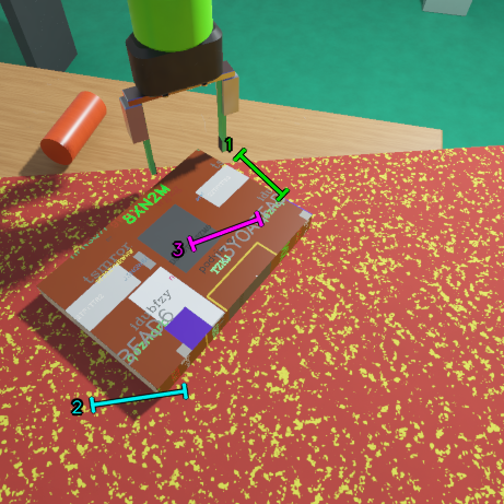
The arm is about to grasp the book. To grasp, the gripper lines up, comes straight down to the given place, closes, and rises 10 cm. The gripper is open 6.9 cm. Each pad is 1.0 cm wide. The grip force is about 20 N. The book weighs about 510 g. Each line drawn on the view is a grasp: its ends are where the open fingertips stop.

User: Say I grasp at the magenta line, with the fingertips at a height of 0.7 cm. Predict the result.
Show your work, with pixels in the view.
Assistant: Open fingertips: (191, 243) and (259, 218)
Way in: a finger hits the book at (258, 204).
Answer: A finger hits the book on the way in.
